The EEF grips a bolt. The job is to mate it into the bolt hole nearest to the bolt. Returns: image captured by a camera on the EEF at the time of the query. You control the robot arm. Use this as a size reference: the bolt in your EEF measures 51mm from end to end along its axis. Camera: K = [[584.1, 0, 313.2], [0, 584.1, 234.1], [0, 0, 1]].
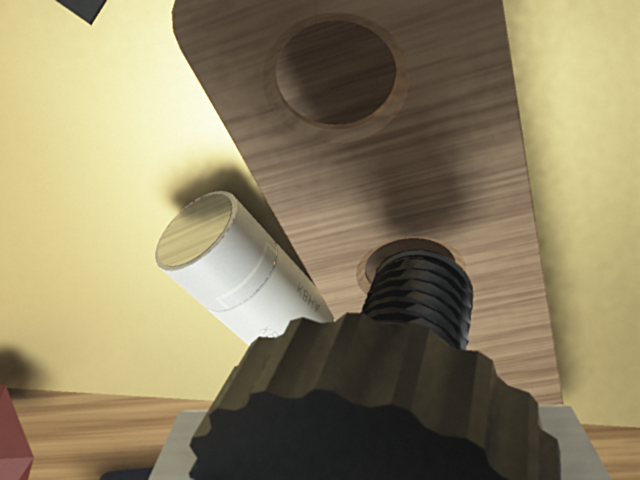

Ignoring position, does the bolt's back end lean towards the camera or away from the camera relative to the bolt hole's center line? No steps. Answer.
towards

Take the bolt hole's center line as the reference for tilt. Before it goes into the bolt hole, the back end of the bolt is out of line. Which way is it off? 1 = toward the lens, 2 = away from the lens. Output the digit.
1

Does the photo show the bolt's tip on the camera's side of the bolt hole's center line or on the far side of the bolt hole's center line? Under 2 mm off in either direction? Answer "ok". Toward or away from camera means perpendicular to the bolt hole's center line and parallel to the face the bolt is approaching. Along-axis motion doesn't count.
camera's side

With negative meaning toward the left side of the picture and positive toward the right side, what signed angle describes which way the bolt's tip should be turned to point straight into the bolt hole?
-13°

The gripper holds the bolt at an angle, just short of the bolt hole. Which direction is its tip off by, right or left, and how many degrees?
Right, 13 degrees

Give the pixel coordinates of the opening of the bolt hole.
(410, 274)

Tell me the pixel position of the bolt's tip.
(423, 288)

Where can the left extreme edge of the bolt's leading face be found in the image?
(378, 286)

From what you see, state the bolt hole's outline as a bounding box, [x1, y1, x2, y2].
[365, 243, 456, 302]

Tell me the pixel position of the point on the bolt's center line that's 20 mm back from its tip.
(404, 359)

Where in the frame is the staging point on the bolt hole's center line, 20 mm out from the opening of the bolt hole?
(418, 349)

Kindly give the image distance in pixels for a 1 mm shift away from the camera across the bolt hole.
2.9

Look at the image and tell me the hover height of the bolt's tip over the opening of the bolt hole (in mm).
14.3

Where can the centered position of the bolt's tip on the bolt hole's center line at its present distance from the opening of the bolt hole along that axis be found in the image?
(416, 325)

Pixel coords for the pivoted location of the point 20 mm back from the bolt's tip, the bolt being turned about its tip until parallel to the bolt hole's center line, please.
(434, 379)

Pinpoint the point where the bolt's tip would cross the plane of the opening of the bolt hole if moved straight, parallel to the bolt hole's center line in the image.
(416, 236)
